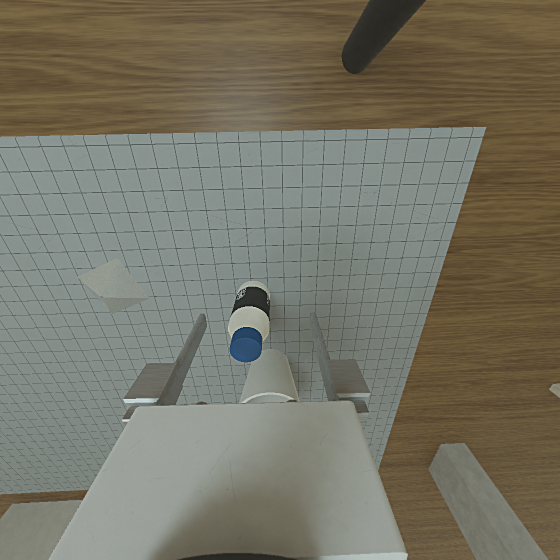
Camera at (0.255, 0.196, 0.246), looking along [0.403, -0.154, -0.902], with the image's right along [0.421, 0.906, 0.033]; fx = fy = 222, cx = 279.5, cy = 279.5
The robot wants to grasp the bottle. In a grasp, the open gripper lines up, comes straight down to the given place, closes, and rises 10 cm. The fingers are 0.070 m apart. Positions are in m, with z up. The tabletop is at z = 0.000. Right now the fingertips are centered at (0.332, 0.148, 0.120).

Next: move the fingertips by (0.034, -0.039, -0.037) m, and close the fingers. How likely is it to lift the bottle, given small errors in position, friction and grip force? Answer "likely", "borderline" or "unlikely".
likely

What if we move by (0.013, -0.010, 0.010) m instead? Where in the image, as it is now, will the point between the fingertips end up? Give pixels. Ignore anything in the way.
(253, 347)

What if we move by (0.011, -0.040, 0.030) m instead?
(206, 385)

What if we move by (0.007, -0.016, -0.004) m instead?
(243, 331)

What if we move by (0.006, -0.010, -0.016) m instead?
(251, 317)
